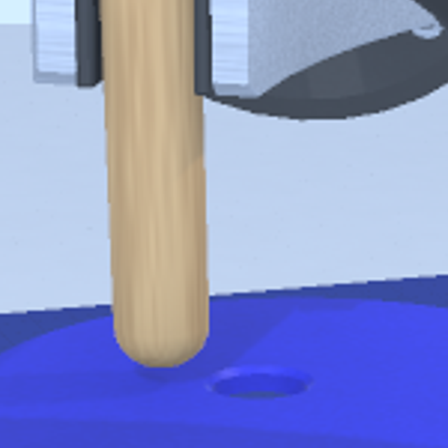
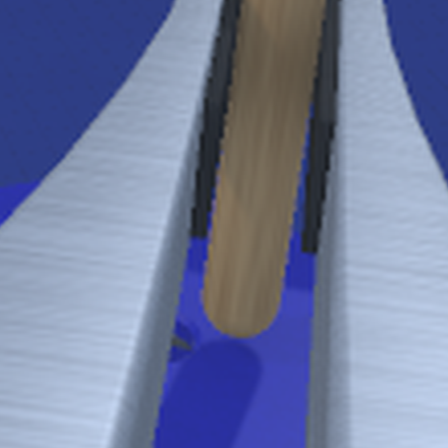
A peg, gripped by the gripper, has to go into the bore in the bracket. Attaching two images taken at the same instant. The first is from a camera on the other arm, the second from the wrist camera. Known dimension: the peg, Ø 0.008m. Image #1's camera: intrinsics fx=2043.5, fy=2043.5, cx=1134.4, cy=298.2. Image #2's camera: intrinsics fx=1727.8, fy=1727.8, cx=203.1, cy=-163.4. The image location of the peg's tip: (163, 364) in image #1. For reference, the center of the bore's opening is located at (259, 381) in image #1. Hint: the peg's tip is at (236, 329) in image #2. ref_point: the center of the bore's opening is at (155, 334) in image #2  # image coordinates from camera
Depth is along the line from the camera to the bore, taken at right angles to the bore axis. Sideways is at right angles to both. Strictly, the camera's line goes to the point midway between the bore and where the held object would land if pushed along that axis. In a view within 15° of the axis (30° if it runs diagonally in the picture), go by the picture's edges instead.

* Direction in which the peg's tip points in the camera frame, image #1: [-0.10, 0.95, 0.28]
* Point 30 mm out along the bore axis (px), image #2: (181, 75)
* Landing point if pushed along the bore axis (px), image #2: (235, 342)
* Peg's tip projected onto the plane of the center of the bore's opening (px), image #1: (163, 380)
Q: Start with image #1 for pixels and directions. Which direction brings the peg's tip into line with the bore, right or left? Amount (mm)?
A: Right, 8.2 mm
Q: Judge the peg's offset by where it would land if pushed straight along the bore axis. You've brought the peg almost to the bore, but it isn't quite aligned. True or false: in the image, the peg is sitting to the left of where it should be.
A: True
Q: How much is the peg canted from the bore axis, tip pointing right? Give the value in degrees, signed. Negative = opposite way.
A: 1
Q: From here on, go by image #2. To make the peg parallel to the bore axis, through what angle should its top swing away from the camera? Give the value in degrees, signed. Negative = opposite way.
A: 0
